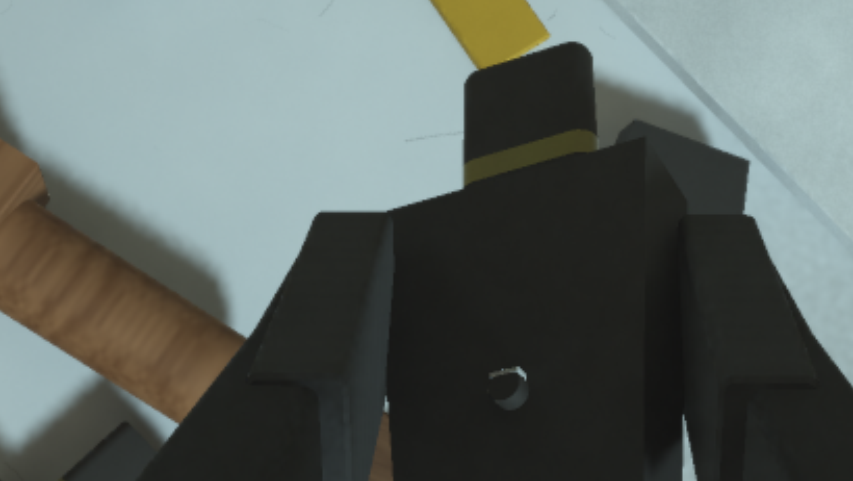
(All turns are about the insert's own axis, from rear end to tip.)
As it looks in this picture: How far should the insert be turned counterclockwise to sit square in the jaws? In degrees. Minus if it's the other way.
-25
